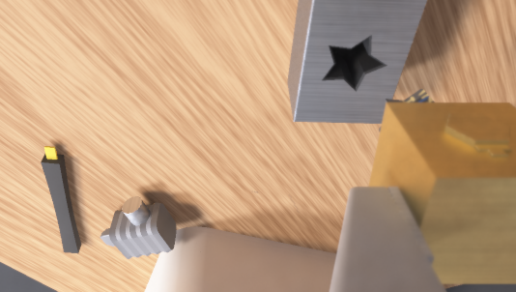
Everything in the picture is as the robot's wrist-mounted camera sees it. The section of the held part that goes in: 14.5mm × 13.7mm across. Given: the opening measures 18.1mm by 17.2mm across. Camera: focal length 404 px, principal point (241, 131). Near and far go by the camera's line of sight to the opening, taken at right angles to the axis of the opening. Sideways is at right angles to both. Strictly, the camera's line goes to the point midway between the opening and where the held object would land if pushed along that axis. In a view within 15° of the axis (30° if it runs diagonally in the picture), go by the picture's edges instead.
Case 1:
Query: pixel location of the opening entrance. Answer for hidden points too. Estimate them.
(352, 64)

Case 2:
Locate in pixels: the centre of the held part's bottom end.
(405, 113)

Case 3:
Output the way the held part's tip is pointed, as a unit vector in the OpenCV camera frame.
[0.00, -0.52, 0.85]

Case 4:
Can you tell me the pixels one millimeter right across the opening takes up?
3.4

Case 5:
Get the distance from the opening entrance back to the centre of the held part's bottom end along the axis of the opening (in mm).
28.2 mm

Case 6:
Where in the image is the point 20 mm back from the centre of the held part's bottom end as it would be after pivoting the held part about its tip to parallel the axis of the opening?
(434, 173)

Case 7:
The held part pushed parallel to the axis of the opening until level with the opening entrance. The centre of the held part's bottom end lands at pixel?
(376, 54)

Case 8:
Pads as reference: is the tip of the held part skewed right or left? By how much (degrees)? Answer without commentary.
0°

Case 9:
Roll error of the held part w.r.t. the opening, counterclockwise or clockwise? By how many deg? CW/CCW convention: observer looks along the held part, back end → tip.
counterclockwise, 2°

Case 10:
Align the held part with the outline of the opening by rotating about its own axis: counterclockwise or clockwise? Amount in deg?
clockwise, 2°

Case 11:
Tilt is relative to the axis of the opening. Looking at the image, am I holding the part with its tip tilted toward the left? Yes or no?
Yes

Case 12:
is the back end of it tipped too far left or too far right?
right

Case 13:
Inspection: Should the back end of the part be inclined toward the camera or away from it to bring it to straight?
The back end should be inclined 9° away from the camera.

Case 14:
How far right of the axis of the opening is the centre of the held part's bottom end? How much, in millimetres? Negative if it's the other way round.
7.4
